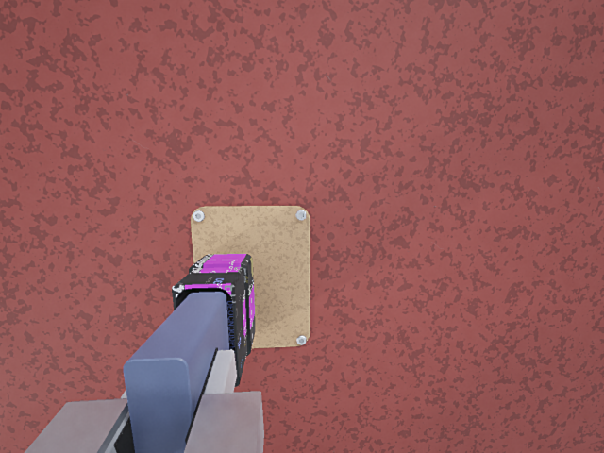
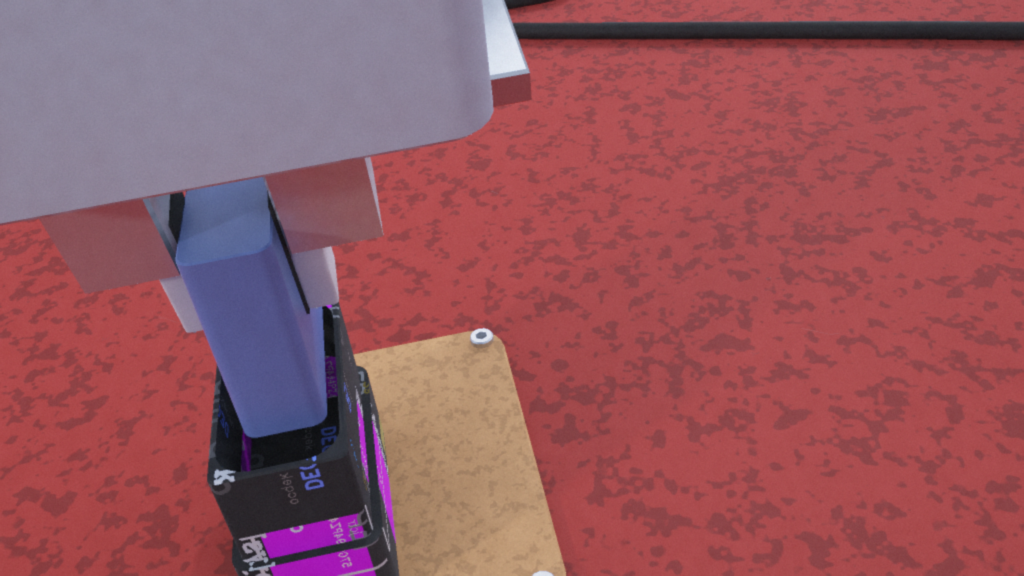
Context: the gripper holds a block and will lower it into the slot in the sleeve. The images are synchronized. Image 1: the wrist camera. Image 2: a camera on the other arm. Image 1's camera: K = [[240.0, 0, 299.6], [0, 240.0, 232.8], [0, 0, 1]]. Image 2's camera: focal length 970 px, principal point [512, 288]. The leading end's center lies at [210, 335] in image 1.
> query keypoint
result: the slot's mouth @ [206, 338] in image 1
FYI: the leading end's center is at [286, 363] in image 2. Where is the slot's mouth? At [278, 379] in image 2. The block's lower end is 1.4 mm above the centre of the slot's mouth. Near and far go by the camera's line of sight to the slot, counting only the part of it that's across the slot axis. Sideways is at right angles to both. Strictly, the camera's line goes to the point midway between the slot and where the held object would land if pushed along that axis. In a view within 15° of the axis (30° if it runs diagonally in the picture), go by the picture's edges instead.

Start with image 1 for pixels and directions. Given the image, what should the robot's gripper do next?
Shift the block 3.2 mm away from the camera. Then push it straight in.
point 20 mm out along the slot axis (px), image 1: [188, 372]
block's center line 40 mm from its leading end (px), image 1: [163, 424]
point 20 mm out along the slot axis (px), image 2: [251, 301]
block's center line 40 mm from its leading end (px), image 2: [229, 197]
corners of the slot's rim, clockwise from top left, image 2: [225, 318], [331, 297], [341, 451], [213, 478]
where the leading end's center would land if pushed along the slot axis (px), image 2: [287, 368]
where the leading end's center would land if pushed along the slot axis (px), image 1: [211, 333]
